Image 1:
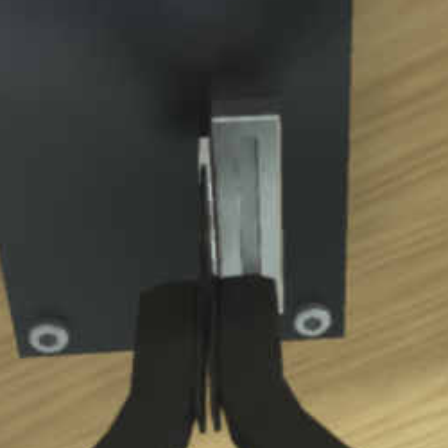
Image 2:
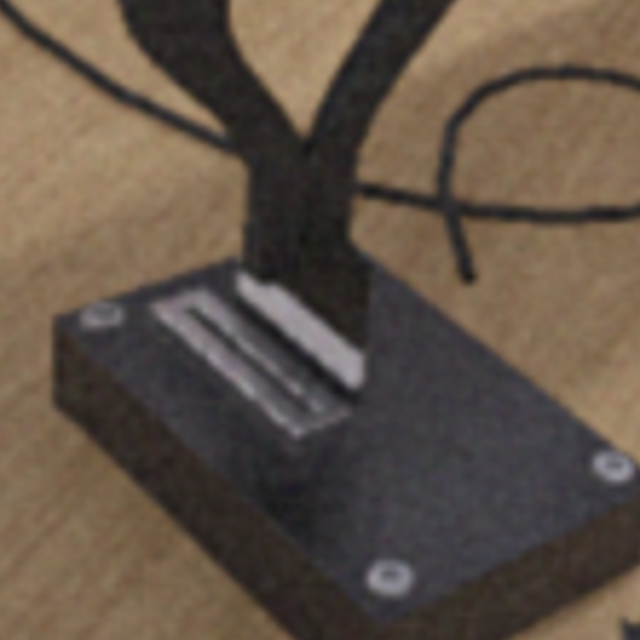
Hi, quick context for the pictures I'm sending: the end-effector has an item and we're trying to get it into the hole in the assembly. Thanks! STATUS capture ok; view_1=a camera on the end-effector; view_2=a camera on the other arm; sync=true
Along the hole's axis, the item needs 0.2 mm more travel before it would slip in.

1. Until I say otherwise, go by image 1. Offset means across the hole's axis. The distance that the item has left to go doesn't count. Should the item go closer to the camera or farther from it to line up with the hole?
Farther
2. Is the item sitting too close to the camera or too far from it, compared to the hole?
Too close
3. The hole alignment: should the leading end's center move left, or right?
right
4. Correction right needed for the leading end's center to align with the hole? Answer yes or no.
yes
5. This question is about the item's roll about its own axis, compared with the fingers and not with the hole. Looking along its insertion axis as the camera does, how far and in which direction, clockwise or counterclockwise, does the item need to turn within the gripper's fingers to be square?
It needs to turn 4° counterclockwise in the fingers.
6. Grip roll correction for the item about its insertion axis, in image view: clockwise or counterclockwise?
counterclockwise
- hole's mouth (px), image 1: (249,223)
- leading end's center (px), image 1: (209,204)
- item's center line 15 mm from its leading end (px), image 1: (208,275)
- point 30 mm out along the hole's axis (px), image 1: (256,382)
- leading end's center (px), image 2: (296,358)
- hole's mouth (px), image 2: (248,356)
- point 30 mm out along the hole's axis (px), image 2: (261,186)
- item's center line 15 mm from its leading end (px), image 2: (303,275)
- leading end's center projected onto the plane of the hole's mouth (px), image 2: (296,359)
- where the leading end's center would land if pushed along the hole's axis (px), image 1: (209,203)
